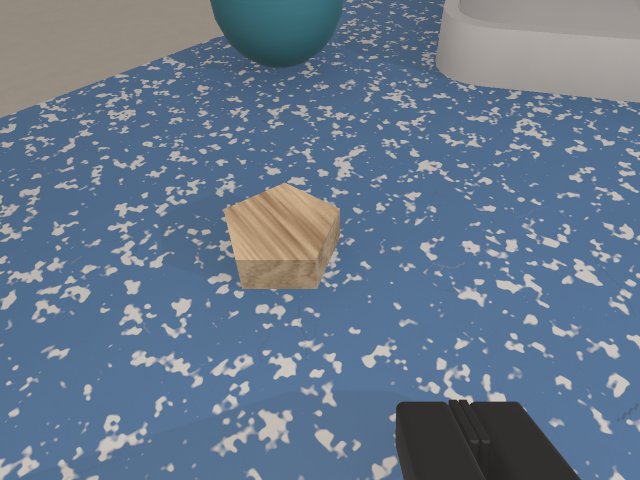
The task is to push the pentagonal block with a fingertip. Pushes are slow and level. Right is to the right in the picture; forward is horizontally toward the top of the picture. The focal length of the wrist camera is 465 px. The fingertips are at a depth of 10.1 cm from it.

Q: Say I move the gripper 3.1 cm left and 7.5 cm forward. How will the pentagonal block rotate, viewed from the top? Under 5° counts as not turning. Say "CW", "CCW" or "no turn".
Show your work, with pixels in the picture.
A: The push goes from [456, 423] to [316, 201].
In the picture, it goes mostly up.
The center of mass is at [281, 237].
The push's line passes right of the center of mass.
Pushing up, right of the center of mass, turns it counterclockwise.
Answer: CCW
